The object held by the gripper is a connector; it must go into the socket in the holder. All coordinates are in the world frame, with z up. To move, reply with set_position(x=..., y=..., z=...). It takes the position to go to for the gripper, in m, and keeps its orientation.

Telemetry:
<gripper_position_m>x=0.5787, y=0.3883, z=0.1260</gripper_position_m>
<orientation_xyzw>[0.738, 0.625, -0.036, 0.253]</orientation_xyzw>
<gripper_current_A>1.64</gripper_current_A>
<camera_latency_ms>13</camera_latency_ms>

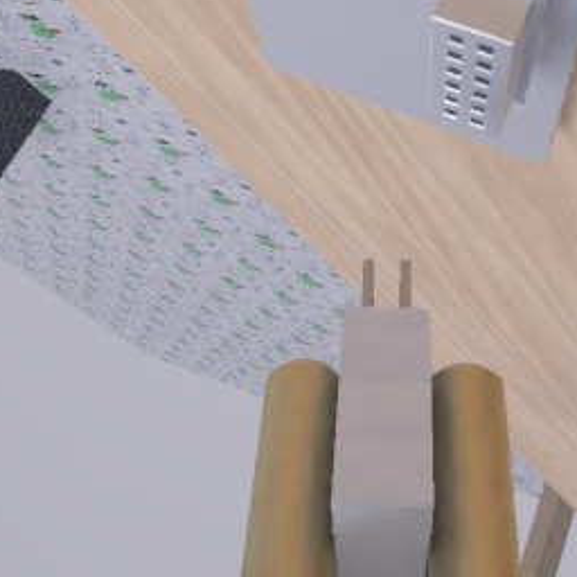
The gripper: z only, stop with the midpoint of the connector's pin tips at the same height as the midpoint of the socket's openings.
set_position(x=0.5787, y=0.3883, z=0.0834)
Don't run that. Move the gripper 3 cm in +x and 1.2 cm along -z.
set_position(x=0.6087, y=0.3883, z=0.1140)
